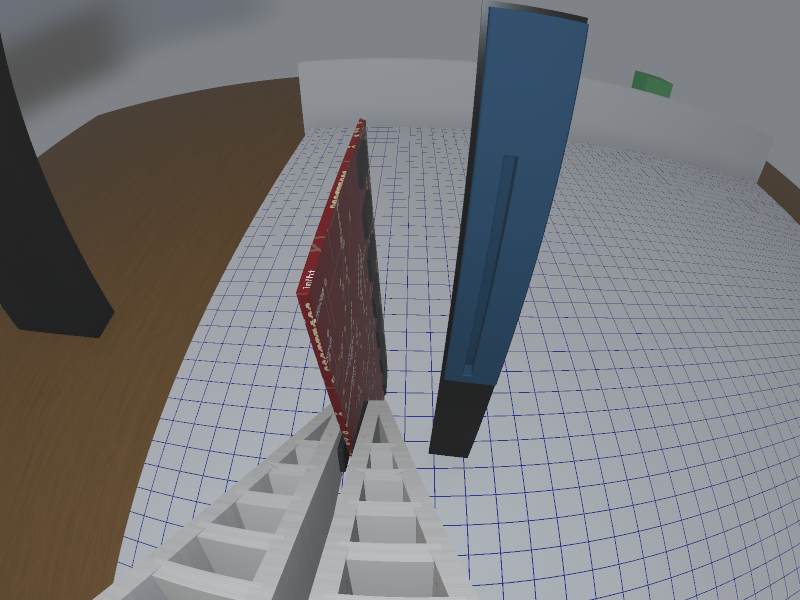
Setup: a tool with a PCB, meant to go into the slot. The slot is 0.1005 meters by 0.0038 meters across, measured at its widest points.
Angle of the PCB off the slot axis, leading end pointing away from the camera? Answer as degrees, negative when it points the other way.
+1

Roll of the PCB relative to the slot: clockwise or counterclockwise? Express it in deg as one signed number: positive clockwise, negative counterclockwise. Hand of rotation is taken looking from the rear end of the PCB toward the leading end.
-2

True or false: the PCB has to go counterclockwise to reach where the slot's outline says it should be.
False.

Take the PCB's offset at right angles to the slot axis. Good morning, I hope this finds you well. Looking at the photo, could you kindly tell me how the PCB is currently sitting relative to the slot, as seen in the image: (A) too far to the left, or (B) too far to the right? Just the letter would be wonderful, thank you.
A

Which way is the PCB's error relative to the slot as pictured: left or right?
Left

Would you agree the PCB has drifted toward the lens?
Yes

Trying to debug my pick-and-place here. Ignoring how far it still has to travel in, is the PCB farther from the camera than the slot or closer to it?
Closer

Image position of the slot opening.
[485, 292]

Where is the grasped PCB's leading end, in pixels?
[375, 263]

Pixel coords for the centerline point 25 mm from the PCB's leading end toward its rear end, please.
[369, 319]

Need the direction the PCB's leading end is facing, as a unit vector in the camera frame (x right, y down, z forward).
[0.01, -0.70, 0.71]

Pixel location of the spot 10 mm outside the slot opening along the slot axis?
[485, 313]

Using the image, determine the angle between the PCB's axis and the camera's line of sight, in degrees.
39

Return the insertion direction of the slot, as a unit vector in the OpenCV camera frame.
[0.15, -0.70, 0.70]

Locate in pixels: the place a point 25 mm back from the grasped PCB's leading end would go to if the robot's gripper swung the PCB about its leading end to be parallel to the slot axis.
[357, 318]

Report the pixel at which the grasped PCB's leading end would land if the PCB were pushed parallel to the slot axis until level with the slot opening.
[377, 258]

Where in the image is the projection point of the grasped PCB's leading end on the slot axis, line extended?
[485, 297]
